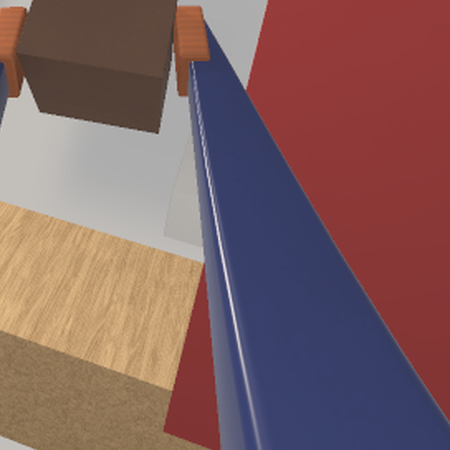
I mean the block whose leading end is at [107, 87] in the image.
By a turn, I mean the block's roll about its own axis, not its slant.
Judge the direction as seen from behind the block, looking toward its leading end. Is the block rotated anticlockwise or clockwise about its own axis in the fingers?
Clockwise
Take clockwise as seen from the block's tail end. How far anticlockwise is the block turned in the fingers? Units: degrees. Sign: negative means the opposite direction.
-11
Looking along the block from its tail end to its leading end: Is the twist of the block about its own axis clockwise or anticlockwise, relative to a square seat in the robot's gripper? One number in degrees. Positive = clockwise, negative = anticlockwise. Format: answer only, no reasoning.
+11
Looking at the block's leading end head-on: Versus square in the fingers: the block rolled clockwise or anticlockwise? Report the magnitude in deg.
Anticlockwise, 11°
